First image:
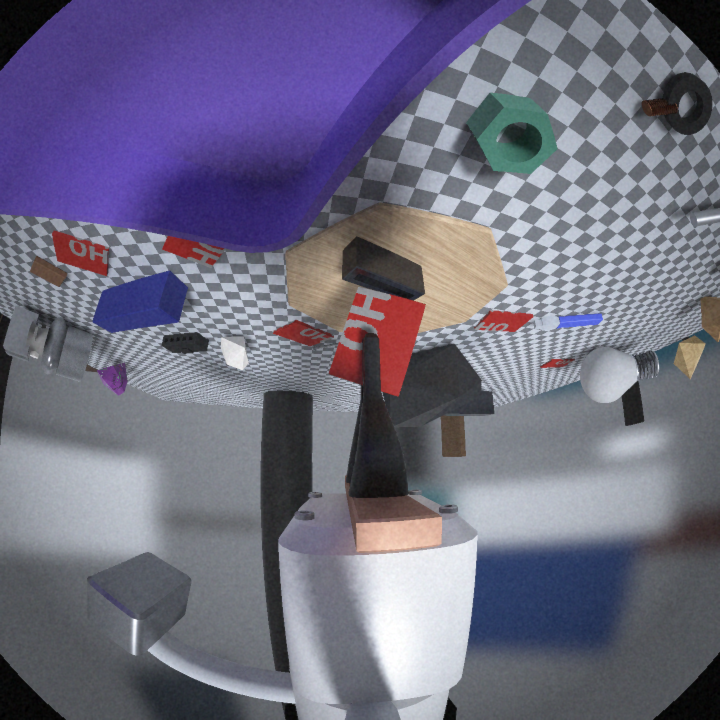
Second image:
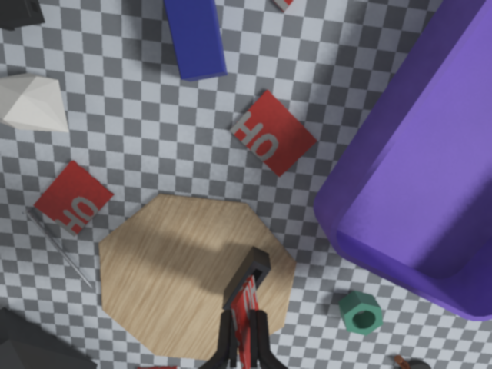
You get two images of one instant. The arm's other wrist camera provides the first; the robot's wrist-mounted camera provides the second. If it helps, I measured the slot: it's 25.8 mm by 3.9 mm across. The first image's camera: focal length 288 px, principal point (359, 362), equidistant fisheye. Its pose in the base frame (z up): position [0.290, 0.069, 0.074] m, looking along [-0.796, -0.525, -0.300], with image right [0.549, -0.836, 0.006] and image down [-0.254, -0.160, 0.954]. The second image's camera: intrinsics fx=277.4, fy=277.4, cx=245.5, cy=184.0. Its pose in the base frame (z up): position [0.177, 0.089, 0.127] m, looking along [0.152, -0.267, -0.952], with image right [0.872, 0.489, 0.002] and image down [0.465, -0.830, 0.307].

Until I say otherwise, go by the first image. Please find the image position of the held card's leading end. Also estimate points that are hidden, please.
(391, 295)
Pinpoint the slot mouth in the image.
(385, 287)
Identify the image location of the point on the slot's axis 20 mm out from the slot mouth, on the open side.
(388, 337)
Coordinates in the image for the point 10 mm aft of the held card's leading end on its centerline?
(383, 322)
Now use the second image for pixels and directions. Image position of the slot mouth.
(245, 290)
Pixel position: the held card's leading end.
(255, 301)
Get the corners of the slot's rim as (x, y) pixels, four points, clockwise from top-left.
(255, 268), (263, 271), (236, 311), (229, 308)
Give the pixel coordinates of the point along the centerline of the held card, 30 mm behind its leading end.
(240, 336)
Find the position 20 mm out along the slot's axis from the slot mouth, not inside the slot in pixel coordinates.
(245, 323)
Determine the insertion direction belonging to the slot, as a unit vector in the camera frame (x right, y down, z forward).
[0.00, -0.31, 0.95]
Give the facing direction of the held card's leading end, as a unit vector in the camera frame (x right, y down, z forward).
[0.21, 0.00, 0.98]
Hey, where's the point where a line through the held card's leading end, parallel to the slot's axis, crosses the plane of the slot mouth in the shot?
(255, 292)
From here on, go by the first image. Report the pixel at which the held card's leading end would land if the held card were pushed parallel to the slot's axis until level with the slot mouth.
(390, 280)
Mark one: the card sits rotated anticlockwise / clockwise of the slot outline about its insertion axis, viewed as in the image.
anticlockwise
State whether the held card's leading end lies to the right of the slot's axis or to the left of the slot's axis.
Right
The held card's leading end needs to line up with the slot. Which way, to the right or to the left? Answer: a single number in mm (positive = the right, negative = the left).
-2.0
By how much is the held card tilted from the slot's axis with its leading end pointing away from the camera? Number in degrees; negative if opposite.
-9
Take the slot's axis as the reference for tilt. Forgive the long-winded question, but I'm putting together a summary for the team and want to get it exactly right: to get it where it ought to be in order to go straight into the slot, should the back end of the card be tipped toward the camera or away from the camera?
Toward
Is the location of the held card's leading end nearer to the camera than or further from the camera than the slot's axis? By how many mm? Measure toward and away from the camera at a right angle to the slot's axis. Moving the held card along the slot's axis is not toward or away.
Nearer, 4.1 mm
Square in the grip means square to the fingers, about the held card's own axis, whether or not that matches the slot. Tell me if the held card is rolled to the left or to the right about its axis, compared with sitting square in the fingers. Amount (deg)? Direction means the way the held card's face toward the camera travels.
Left, 10°
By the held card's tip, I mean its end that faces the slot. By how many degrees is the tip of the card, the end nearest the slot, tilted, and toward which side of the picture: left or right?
20° to the right
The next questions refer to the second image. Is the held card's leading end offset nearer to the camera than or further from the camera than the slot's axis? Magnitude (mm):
Further, 1.3 mm
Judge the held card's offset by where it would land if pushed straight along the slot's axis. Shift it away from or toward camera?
Toward
